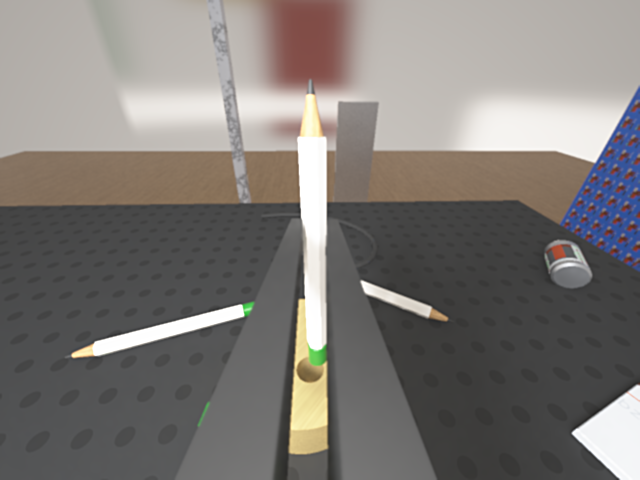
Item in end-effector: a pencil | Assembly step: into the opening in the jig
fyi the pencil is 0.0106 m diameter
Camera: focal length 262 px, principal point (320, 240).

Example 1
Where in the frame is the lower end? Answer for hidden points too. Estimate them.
(317, 359)
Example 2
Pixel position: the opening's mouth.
(310, 369)
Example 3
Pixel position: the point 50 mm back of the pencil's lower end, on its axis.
(315, 286)
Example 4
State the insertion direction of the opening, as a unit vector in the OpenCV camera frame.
[-0.01, 0.84, 0.54]
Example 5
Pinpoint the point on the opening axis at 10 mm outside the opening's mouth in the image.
(309, 359)
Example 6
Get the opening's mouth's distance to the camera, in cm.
17.5 cm
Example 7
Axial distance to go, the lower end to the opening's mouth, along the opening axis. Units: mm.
11.1 mm
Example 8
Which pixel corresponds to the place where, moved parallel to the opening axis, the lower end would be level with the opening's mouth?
(317, 370)
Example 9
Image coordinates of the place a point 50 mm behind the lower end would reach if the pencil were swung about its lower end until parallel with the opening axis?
(318, 295)
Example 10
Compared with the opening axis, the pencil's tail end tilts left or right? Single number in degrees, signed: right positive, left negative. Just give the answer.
-1
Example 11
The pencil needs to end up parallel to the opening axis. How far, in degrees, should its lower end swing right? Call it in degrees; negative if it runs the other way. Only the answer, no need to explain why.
-1
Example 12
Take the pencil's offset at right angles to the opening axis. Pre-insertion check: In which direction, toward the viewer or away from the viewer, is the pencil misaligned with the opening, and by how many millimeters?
Toward the viewer, 1.0 mm
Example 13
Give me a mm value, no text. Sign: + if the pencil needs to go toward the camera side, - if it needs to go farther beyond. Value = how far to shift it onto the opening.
-1.0
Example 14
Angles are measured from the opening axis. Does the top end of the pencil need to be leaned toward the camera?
Yes
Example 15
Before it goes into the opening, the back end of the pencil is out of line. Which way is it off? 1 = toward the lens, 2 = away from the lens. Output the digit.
2
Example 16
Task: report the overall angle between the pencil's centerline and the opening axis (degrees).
8°
